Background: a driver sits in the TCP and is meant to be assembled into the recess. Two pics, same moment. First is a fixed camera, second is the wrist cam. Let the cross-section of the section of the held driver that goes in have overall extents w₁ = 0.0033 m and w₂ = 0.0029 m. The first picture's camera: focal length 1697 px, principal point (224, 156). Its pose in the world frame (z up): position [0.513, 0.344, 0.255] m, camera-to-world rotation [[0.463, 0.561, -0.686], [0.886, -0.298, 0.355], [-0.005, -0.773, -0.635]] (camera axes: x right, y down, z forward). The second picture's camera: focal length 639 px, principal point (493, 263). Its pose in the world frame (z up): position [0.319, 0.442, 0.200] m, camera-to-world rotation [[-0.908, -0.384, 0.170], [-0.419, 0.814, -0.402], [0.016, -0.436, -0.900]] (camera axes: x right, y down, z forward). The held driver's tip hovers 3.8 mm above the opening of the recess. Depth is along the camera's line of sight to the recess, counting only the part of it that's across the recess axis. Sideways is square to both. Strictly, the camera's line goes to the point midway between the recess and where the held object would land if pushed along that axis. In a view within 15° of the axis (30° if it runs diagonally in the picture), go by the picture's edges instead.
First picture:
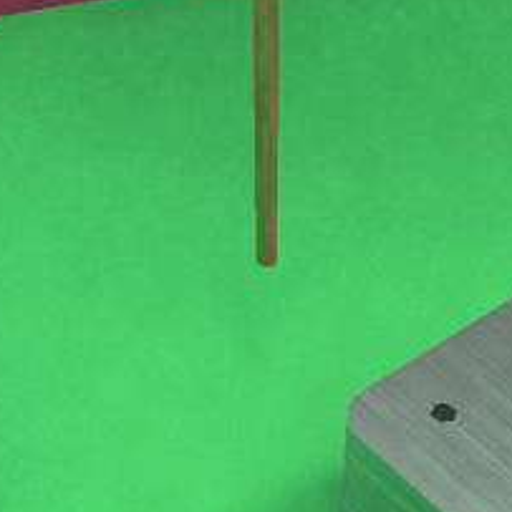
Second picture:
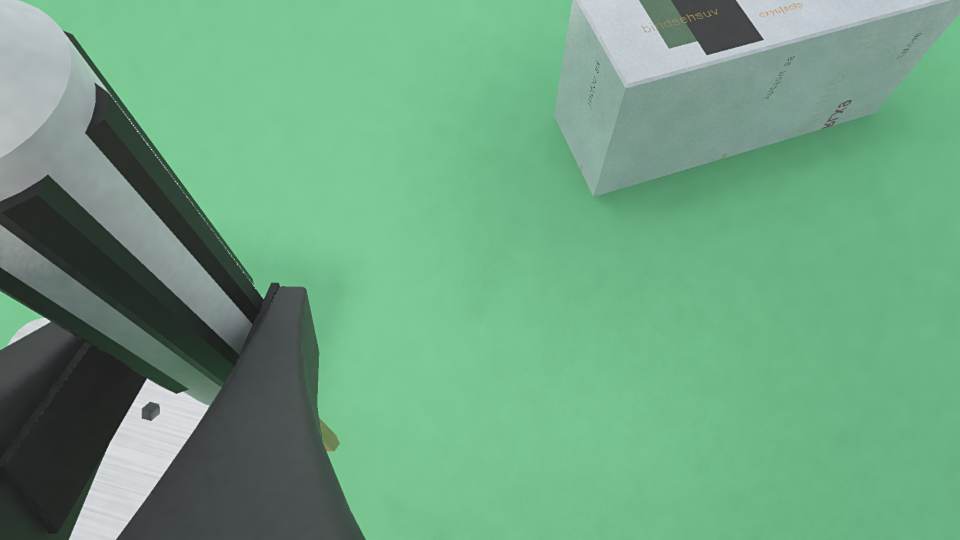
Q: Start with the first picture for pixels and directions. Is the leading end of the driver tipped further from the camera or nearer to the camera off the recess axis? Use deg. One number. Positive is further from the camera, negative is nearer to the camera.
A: -1.0

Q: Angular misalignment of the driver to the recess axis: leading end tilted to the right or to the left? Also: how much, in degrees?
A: 0.9° right

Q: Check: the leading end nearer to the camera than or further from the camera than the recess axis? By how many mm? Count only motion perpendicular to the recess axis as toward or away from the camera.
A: 24.0 mm further

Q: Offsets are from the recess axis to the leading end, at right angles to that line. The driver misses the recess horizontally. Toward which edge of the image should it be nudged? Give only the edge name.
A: right

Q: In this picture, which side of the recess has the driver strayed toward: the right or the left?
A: It has strayed toward the left.

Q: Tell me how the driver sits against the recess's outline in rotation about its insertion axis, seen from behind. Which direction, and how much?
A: Counterclockwise, 13.3 degrees
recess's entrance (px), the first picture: (443, 412)
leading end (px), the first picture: (266, 261)
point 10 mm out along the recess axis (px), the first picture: (449, 362)
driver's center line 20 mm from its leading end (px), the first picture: (266, 155)
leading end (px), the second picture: (330, 443)
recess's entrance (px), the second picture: (150, 411)
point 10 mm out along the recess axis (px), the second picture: (123, 398)
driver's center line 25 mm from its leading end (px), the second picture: (297, 412)
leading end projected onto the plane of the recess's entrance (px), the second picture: (335, 447)
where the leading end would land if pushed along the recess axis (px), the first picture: (266, 280)
